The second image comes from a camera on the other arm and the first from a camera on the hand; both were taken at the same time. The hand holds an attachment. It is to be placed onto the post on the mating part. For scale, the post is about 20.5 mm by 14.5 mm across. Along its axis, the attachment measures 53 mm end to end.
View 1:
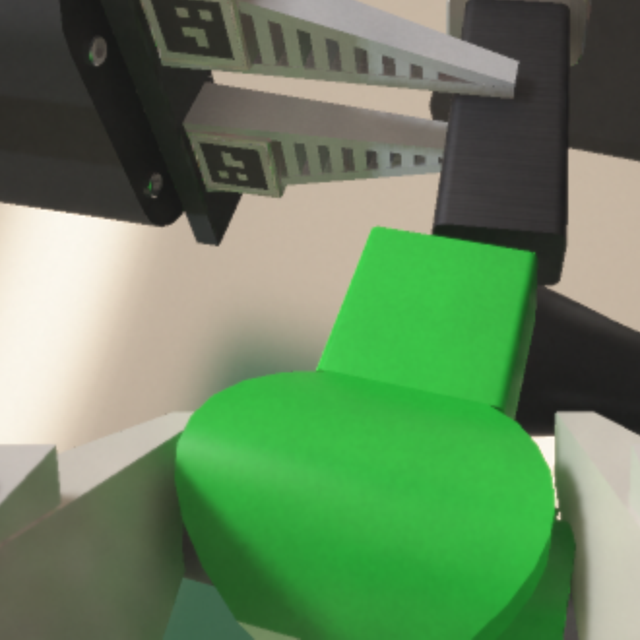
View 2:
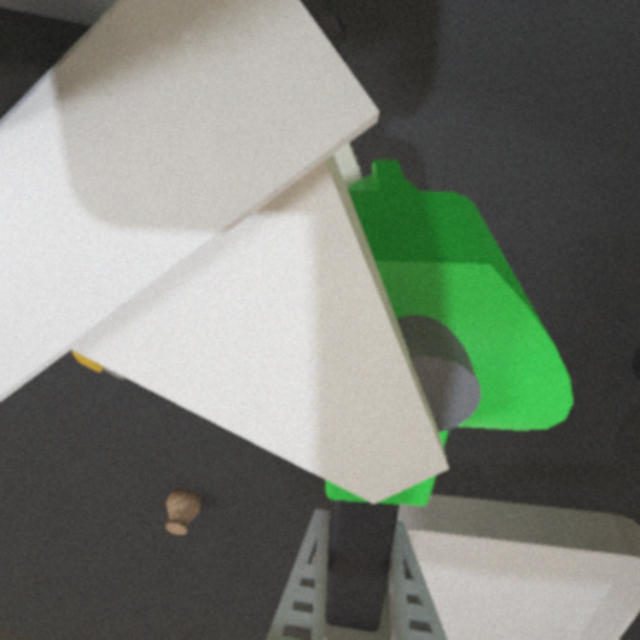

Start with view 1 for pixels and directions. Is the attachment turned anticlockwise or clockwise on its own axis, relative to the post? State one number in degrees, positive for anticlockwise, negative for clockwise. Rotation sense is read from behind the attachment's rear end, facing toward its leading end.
3.4

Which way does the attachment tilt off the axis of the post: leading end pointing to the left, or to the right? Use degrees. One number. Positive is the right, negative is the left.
8.0

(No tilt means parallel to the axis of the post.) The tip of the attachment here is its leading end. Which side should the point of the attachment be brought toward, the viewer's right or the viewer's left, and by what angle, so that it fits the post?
The viewer's left, 8.0°

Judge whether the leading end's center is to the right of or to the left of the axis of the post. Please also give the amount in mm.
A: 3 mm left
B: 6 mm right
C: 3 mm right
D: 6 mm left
D

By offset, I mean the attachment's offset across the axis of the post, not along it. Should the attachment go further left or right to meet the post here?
right

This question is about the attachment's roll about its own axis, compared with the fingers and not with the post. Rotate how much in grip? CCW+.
-3.3°

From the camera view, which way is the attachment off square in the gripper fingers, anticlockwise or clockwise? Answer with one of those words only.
anticlockwise
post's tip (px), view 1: (497, 256)
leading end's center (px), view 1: (455, 274)
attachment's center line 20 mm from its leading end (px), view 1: (421, 393)
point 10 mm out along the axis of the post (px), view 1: (493, 312)
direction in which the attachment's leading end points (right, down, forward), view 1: [0.25, -0.73, 0.63]
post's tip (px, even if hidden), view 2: (368, 433)
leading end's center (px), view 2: (371, 441)
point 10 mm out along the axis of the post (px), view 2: (372, 398)
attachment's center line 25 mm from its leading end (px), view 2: (384, 356)
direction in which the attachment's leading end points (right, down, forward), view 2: [0.02, 0.85, 0.52]
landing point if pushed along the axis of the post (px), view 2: (369, 456)
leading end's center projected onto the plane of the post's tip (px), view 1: (458, 253)

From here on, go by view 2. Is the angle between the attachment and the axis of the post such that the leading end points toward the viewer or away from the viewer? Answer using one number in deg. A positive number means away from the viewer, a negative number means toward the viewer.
8.0
